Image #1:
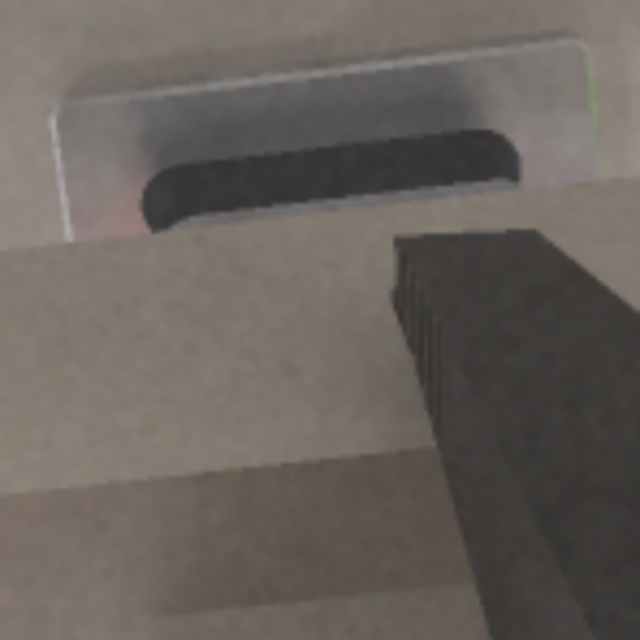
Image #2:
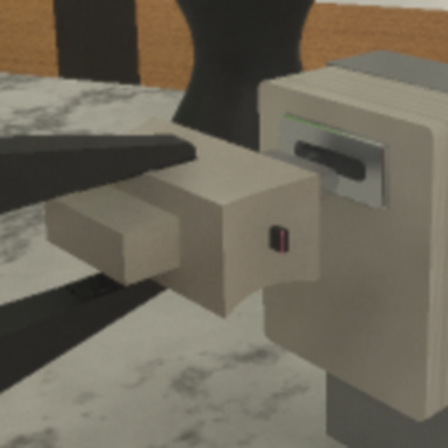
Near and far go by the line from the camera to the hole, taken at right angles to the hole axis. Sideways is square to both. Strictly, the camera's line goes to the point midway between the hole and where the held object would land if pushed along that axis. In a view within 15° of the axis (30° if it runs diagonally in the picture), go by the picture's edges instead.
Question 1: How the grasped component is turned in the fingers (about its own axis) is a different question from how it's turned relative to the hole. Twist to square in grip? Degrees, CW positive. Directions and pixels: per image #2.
+4°
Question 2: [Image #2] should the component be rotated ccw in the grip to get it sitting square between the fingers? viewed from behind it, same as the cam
no
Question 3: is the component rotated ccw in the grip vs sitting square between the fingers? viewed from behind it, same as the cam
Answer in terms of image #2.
yes
